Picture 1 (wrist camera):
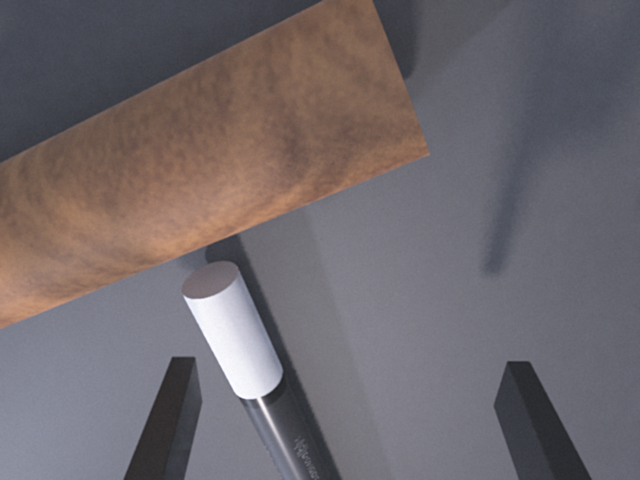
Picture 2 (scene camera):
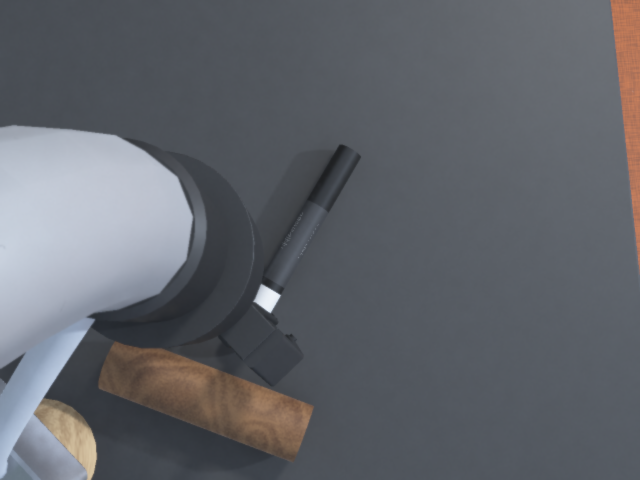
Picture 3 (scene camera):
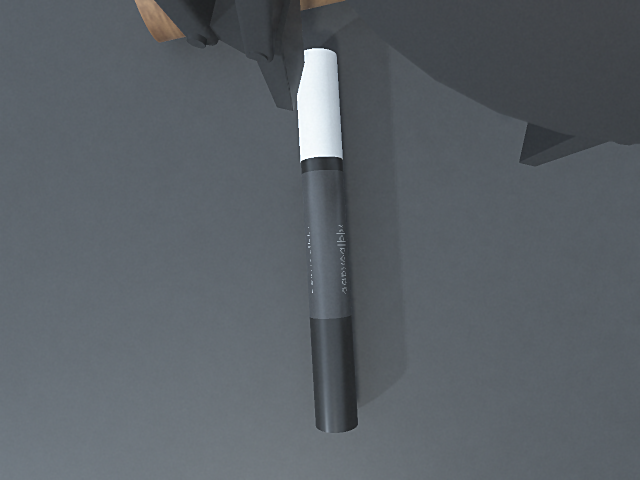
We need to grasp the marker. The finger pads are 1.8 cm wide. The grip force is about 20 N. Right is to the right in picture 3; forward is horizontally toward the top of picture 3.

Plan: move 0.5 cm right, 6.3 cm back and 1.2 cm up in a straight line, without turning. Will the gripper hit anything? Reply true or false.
false
